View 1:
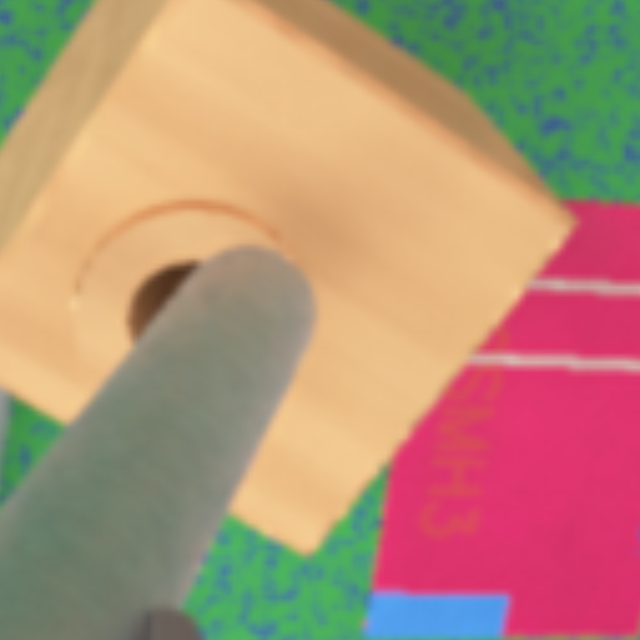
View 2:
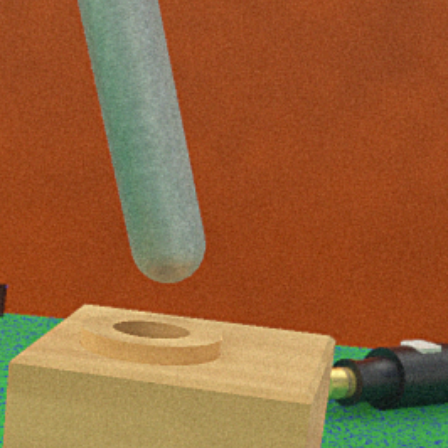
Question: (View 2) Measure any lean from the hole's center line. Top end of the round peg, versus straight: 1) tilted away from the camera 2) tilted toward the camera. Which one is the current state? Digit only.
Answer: 2
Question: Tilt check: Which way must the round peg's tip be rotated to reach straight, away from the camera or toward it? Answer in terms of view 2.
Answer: The tip must be rotated 2.1° toward the camera.
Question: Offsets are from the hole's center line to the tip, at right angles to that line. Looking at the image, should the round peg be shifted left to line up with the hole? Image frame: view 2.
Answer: Yes
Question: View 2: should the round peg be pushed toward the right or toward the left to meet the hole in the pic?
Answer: toward the left
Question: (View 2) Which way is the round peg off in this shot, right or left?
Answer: It's off to the right.
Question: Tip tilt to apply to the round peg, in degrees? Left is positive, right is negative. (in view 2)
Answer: +17.5°
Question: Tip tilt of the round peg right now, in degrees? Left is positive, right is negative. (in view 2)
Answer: -17.5°
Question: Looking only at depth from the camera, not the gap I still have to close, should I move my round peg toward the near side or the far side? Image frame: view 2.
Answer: Toward the near side.
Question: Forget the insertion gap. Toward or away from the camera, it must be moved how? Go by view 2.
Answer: Toward the camera
